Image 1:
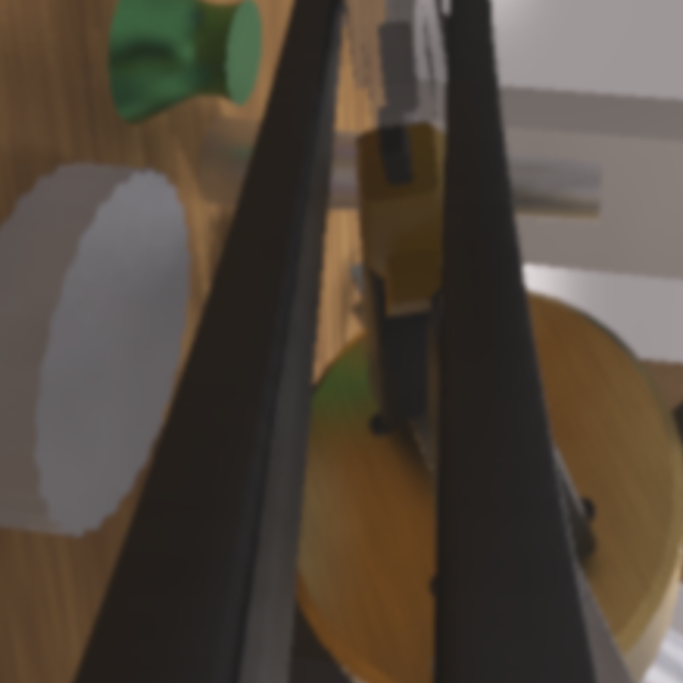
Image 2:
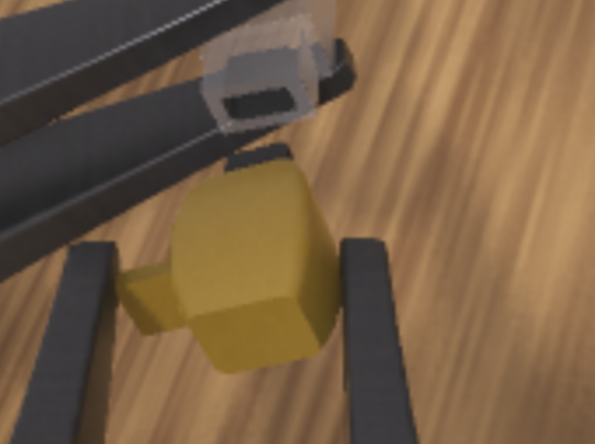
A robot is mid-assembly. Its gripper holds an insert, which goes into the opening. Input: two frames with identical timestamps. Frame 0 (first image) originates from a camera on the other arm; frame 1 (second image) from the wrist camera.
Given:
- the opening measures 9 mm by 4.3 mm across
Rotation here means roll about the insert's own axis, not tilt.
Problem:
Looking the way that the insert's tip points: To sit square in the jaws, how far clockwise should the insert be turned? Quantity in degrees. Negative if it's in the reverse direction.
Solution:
18
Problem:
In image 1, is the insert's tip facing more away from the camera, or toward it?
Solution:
toward
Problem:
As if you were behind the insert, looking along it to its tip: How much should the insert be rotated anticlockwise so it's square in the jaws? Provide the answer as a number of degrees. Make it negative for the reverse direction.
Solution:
-18
